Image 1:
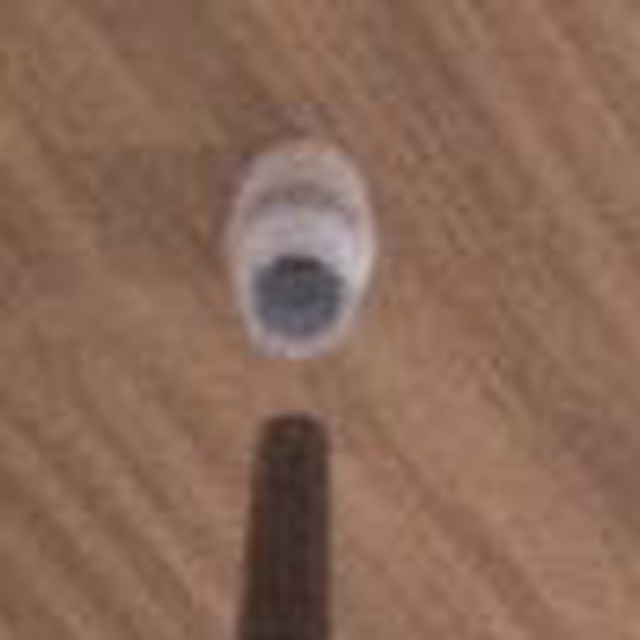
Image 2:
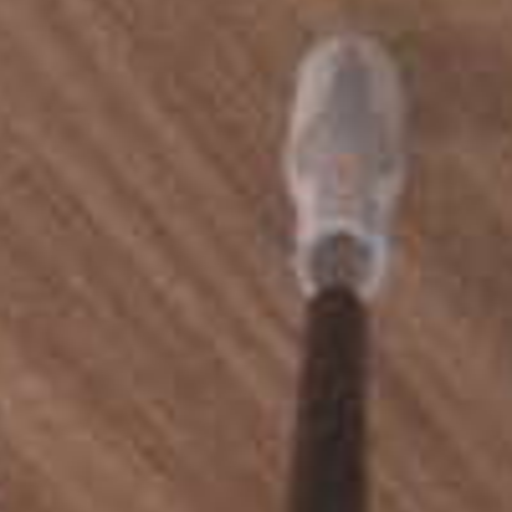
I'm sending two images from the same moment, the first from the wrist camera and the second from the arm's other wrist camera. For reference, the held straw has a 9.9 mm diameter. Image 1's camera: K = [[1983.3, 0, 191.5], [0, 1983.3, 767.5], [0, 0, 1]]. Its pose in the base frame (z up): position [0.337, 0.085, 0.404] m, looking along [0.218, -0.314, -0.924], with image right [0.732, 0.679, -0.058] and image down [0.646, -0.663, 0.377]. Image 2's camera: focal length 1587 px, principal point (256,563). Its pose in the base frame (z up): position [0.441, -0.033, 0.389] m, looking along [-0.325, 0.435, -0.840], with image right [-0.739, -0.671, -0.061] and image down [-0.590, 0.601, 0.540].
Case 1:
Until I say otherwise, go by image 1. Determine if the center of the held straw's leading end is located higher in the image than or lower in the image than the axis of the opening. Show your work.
Tip at (292,449), opening at (296,298)
Gap along the axis ≈ 47.6 mm
Pushed straight in, it lands at (296,375)
Its miss has a component of 76.6 px toward the bottom of the picture
Scale that way ≈ 6.94 px/mm
Offset = 76.6 / 6.94 = 11.0 mm
Final answer: lower

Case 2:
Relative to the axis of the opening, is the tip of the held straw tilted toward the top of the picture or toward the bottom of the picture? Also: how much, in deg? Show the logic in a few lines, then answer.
Tip at (292,449)
50 mm back along its center line: (285,606)
If it were straight, that would be at (287,563)
The difference has a component of 43.4 px toward the bottom of the picture
At about 9.48 px/mm, that's 43.4 / 9.48 = 4.6 mm
Its tail end leans asin(4.6 / 50) = 5° that way, so its tip points toward the top of the picture
Final answer: 5 deg up
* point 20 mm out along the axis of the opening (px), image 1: (295,322)
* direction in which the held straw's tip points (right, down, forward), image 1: [0.06, -0.46, 0.89]
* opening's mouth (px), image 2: (341,264)
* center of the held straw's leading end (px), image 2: (336,314)
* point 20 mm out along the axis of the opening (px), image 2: (339,308)
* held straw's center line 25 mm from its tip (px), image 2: (333,371)
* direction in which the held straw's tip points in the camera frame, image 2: [0.06, -0.46, 0.89]
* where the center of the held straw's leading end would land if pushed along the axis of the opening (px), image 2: (341,207)
